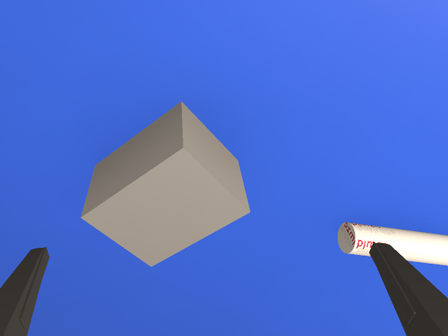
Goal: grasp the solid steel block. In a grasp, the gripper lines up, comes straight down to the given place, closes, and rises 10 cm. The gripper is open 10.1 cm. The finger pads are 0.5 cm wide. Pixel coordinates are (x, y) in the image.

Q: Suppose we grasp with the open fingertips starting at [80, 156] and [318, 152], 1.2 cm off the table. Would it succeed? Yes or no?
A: No
